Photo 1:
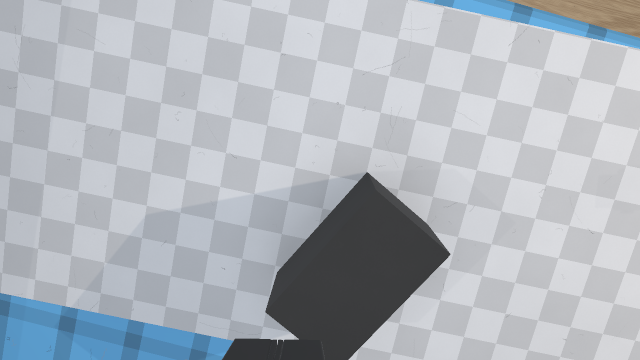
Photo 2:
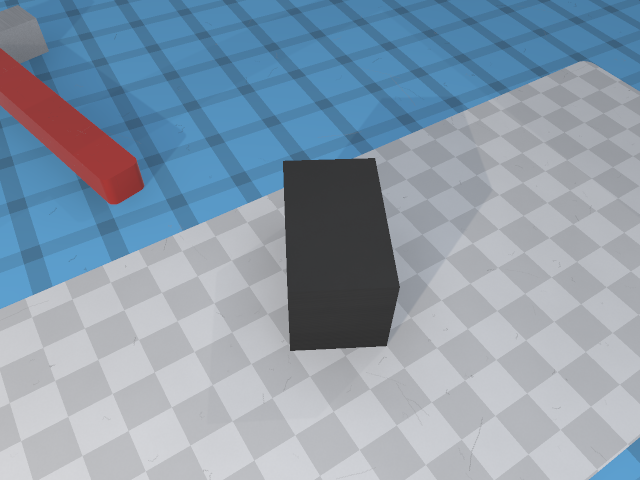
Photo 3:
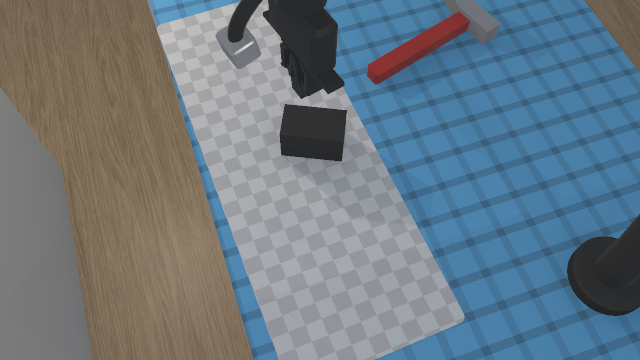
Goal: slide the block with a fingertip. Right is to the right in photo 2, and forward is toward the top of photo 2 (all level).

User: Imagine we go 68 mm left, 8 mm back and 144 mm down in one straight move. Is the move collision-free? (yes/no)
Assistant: no
